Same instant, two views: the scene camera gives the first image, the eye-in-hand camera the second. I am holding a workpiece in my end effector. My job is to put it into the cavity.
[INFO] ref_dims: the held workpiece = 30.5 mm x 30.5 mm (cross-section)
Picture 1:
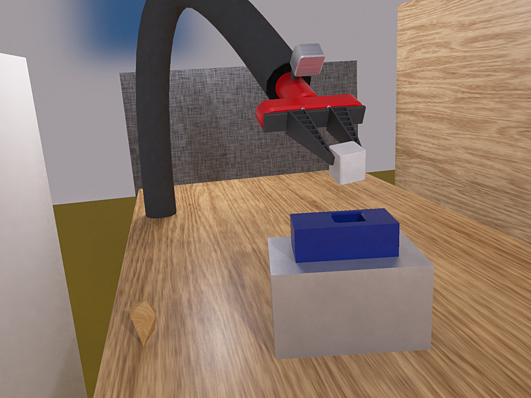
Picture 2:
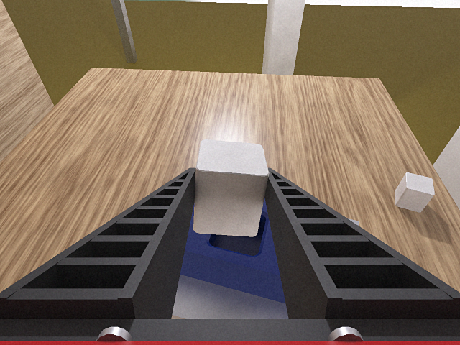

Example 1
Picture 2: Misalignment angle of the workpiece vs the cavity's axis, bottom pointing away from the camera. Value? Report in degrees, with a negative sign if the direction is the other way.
-14

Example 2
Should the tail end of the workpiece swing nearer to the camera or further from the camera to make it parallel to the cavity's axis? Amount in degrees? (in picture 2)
nearer, 14°

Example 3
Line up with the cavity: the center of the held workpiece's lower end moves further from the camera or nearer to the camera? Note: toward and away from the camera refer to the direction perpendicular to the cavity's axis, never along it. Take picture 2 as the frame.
further

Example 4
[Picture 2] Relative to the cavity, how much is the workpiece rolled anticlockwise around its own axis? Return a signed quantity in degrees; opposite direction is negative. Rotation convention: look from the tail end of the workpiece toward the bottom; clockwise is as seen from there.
16

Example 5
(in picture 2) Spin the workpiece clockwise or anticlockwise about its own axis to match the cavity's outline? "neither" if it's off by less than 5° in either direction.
clockwise

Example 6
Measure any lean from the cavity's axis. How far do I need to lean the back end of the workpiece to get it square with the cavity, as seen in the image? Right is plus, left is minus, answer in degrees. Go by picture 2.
-5°

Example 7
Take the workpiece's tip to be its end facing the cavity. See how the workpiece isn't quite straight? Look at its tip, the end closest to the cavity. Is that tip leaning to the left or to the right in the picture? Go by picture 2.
Left
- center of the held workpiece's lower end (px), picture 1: (346, 176)
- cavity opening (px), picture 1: (348, 216)
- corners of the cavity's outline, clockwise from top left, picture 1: (331, 213), (360, 211), (367, 220), (336, 222)
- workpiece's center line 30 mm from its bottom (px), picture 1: (347, 151)
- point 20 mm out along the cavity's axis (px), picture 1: (348, 199)
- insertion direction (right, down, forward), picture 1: [0.06, 0.96, 0.26]
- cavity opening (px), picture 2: (238, 227)
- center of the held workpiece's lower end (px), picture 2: (225, 214)
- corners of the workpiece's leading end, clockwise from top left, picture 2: (198, 195), (252, 199), (256, 237), (193, 233)
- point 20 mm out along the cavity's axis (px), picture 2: (239, 209)
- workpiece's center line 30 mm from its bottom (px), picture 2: (231, 163)
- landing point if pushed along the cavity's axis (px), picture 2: (226, 254)
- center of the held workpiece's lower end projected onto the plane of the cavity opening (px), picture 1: (347, 211)

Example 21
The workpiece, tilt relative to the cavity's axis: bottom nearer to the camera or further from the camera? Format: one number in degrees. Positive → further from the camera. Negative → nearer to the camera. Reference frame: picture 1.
15
